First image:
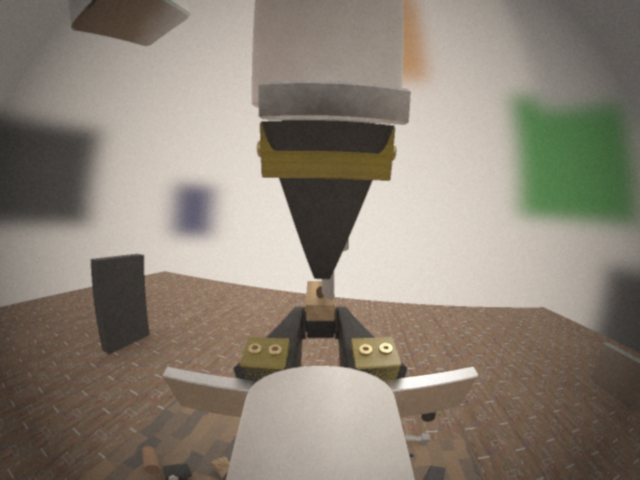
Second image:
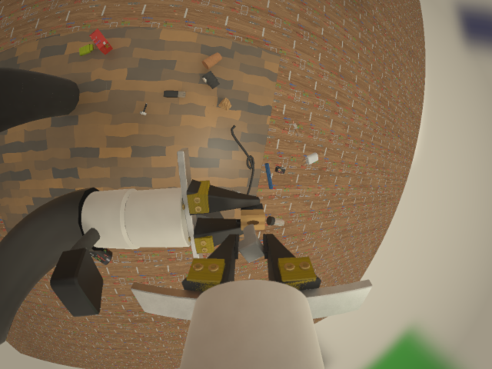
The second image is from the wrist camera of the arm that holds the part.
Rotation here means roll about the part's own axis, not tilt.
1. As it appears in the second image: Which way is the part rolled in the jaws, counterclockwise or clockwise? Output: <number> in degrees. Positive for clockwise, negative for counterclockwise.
-29

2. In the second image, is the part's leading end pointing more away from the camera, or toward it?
away

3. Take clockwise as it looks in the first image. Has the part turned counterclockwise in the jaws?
yes
